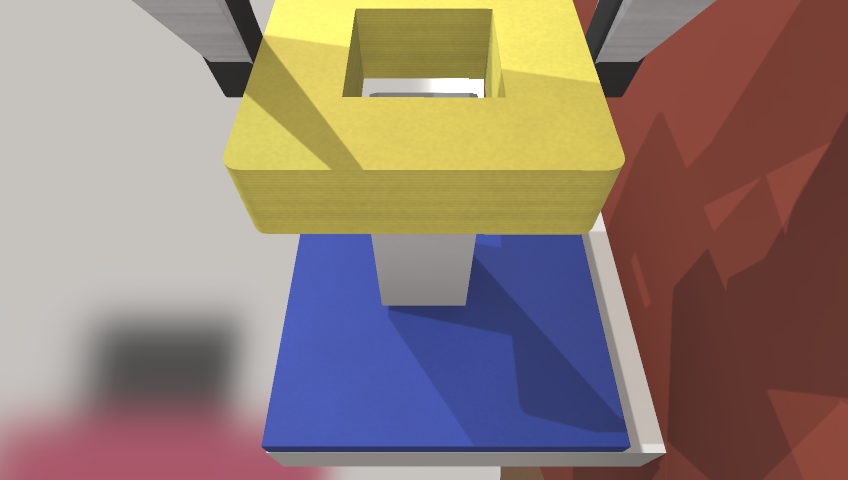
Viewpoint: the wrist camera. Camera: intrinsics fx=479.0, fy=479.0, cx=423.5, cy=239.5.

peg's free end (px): (423, 123)
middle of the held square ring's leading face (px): (423, 119)
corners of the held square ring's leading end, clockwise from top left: (301, 36), (545, 37), (596, 235), (251, 235)
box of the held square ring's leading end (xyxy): [251, 36, 596, 235]
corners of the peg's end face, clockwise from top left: (378, 92), (469, 92), (474, 158), (372, 158)
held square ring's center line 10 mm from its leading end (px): (423, 75)
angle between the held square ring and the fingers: 11.9°
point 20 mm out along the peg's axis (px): (423, 26)
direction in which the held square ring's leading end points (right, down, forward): [0.00, 0.57, 0.82]
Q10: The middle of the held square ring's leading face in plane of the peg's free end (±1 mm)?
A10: yes
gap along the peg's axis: 0 mm
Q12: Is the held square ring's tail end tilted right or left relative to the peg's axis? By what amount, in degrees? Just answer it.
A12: 0.1° right
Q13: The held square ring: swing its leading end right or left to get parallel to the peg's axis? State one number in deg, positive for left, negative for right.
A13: -0.1
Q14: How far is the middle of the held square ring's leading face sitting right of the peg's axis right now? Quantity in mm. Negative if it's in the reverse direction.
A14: 0
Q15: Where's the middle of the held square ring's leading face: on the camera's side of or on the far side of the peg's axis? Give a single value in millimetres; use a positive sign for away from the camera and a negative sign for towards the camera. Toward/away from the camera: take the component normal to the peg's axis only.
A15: 1
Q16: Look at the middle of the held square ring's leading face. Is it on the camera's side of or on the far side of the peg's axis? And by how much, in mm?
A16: 1 mm to the far side
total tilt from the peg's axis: 0.1°
